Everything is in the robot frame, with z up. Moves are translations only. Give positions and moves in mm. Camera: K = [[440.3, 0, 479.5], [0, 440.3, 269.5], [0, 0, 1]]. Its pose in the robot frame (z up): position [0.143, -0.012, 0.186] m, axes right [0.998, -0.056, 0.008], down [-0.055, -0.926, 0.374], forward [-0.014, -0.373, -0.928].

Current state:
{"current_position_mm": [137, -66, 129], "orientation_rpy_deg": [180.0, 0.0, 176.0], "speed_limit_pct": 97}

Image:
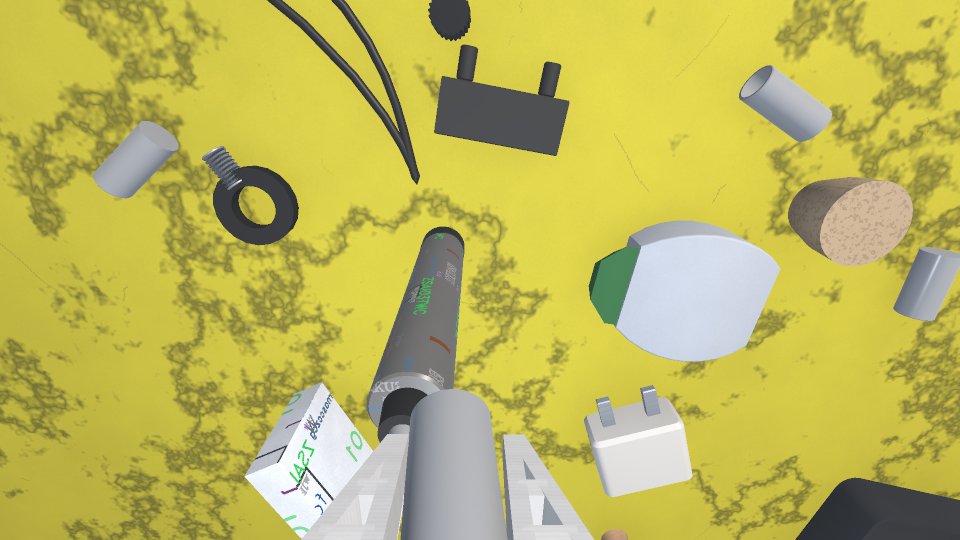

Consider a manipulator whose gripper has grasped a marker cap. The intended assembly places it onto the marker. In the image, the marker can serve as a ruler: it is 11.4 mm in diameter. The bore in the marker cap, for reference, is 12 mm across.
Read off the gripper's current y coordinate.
-66 mm
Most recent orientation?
[180.0, 0.0, 176.0]
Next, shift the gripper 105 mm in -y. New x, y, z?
[137, -171, 129]
